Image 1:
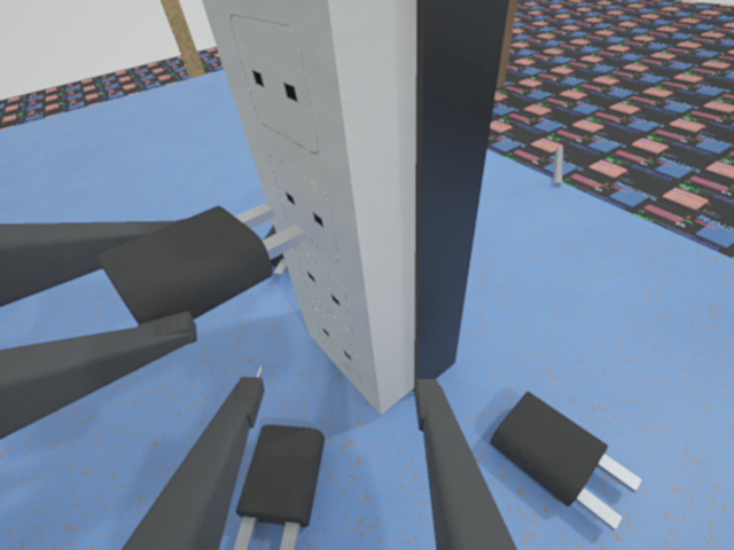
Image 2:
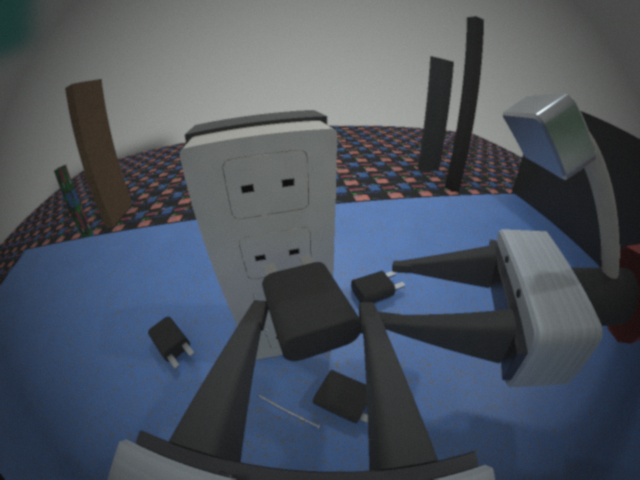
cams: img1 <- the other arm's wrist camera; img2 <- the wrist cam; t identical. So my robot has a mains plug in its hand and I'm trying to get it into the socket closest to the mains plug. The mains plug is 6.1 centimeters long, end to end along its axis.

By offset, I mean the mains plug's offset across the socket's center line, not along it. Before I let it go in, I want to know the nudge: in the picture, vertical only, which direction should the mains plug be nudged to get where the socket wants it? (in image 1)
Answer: Up
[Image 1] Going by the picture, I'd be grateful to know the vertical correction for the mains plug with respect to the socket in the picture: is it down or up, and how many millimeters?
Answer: Up, 1 mm
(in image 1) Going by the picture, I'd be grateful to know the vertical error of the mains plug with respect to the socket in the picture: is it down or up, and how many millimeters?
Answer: Down, 1 mm
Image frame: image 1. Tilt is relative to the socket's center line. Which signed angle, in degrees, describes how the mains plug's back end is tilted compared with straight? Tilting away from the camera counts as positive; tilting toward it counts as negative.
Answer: -6.6°
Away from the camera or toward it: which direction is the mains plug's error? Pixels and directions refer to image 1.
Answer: Toward the camera.
